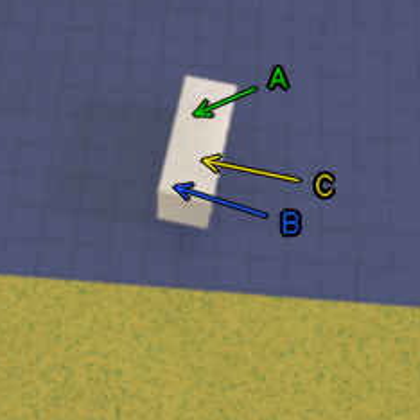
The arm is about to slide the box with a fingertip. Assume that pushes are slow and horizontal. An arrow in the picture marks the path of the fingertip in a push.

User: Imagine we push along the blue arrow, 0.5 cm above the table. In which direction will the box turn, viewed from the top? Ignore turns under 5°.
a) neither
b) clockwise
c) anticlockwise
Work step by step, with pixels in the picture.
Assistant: The push goes from [265, 215] to [175, 187].
In the picture, it goes mostly left.
The center of mass is at [196, 152]. Projected to the push's height, it's at [195, 163].
The push's line passes below the center of mass.
Pushing left, below the center of mass, turns it clockwise.
Answer: b
